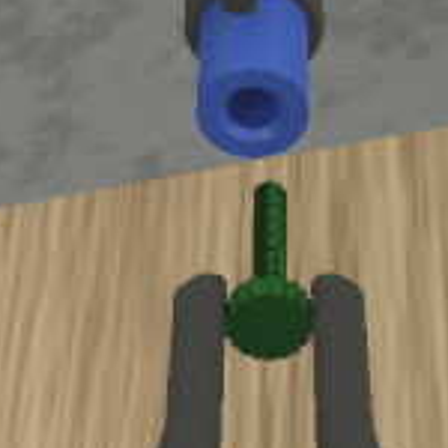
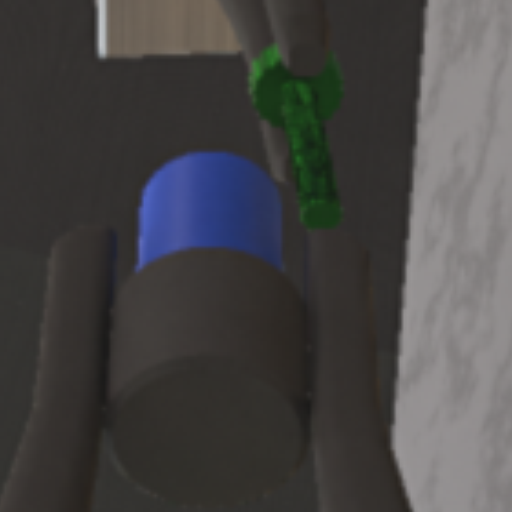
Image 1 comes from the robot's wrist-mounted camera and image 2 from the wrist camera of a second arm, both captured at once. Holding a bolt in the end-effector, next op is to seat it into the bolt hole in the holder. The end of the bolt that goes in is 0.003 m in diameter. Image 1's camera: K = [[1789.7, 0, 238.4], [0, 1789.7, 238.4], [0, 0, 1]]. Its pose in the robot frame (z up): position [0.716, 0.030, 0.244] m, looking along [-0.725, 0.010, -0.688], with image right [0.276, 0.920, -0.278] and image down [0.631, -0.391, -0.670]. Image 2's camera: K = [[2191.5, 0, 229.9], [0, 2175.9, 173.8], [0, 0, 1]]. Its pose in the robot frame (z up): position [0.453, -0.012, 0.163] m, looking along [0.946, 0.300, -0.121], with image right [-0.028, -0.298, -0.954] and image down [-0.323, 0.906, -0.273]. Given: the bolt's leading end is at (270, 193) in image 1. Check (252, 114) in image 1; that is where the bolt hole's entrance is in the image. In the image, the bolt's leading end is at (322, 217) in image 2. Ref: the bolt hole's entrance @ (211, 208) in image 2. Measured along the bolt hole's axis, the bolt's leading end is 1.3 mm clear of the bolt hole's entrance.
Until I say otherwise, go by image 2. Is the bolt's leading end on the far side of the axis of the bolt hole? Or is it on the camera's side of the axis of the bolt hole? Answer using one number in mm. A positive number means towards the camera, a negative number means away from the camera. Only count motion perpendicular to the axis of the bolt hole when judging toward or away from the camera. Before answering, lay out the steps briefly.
Image 2: tip at (322, 217), bolt hole at (211, 208)
Image 1: tip at (270, 193), bolt hole at (252, 114)
Let g be the gap along the axis, d the offset away from image 2's camera, and s the offset to the right in image 2
s ≈ 7.8 mm
In image 2 it looks -0.5 mm out along the axis: 0.59 g - 0.8 d + 0.03 s = -0.5
In image 1 it looks 1.6 mm across the axis (right is positive): 1.0 d - 0.04 s = 1.6
Solving: g = 1.3 mm, d = 1.9 mm
Final answer: -1.9
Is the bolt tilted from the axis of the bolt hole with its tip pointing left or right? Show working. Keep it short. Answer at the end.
Tip at (322, 217)
10 mm back along its center line: (306, 137)
If it were straight, that would be at (318, 138)
The difference has a component of 11.4 px left
At about 13.36 px/mm, that's 11.4 / 13.36 = 0.9 mm
Its back end leans asin(0.9 / 10) = 5° that way, so its tip points right
Final answer: Right
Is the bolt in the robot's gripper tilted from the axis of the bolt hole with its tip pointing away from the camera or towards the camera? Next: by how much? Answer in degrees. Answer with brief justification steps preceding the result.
Tip at (322, 217)
10 mm back along its center line: (306, 137)
If it were straight, that would be at (318, 138)
The difference has a component of 1.1 px towards the camera
At about 10.91 px/mm, that's 1.1 / 10.91 = 0.1 mm
Its back end leans asin(0.1 / 10) = 1° that way, so its tip points away from the camera
Final answer: Away, 1°
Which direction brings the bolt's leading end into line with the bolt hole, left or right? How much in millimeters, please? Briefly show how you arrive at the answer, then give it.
Tip at (322, 217), bolt hole at (211, 208)
Gap along the axis ≈ 1.3 mm
Pushed straight in, it lands at (322, 228)
Its miss has a component of 111.1 px right
Scale that way ≈ 14.19 px/mm
Offset = 111.1 / 14.19 = 7.8 mm
Final answer: Left, 7.8 mm
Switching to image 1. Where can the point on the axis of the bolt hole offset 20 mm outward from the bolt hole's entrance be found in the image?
(250, 274)
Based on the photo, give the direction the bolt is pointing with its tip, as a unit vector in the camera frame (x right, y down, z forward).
[0.02, -0.61, 0.79]
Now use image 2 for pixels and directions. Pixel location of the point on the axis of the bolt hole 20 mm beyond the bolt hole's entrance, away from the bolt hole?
(214, 56)
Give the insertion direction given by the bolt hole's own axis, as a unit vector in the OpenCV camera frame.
[0.00, 0.58, -0.81]
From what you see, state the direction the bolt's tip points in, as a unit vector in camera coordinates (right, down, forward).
[0.08, 0.59, -0.81]
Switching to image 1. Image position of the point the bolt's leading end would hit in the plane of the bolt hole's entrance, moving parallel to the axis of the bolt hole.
(270, 183)
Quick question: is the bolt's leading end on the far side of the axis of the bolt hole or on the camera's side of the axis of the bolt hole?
Far side
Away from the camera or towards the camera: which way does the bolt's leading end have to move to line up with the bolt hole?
Towards
